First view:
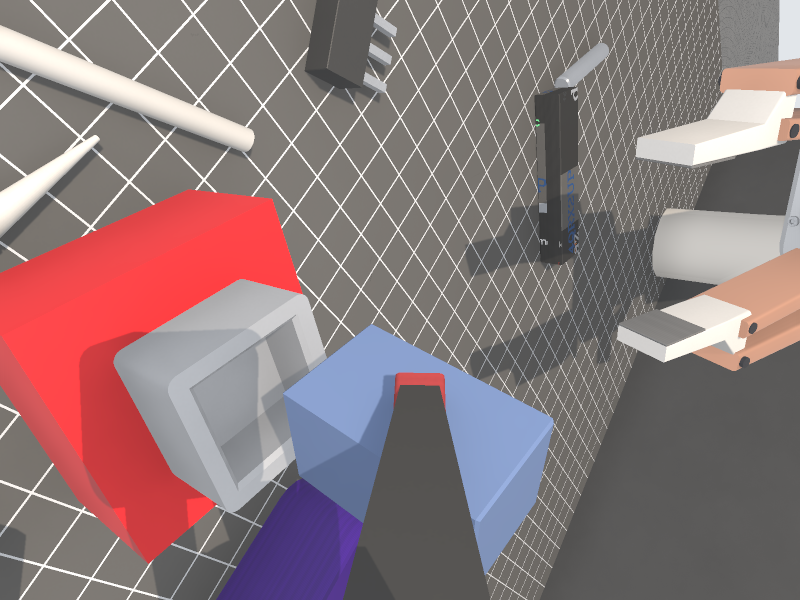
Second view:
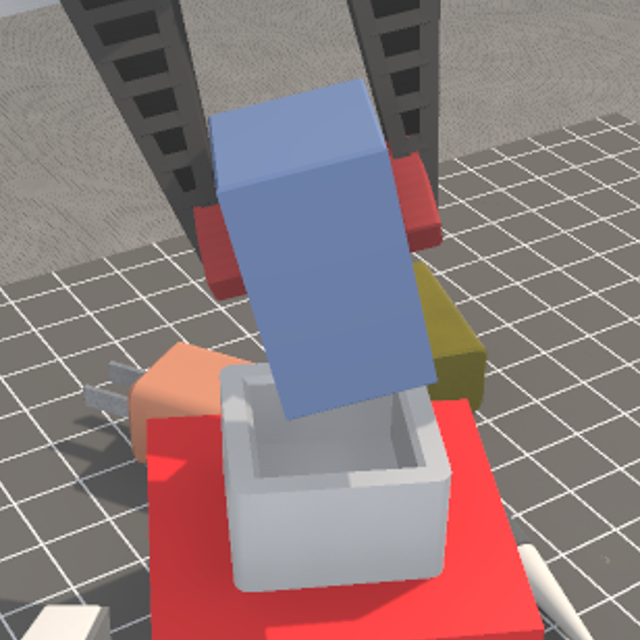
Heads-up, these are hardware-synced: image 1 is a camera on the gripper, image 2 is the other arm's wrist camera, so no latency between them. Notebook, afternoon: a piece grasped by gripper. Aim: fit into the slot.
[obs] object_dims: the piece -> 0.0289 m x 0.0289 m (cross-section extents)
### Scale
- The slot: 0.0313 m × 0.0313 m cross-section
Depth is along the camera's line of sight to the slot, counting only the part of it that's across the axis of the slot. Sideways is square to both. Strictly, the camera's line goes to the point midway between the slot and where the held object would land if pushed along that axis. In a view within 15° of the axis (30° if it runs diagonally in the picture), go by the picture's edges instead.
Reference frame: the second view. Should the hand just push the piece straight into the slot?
Not yet. Swing the piece's rear end 13° right, pivoting on its tip. Move the piece 4.0 mm left and 5.8 mm farther from the camera. Then push it straight in.
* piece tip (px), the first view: (333, 398)
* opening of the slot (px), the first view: (268, 401)
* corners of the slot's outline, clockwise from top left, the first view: (196, 389), (295, 320), (325, 411), (240, 485)
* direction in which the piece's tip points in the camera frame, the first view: [-0.79, -0.38, 0.49]
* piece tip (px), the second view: (352, 359)
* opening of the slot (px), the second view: (330, 420)
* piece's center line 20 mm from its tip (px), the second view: (329, 273)
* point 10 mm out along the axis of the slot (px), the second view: (331, 380)
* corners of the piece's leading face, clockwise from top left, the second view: (276, 337), (409, 304), (434, 383), (290, 419)
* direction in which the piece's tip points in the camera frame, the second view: [0.19, 0.77, 0.61]
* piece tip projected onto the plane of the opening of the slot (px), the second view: (350, 438)
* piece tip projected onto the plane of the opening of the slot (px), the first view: (282, 378)
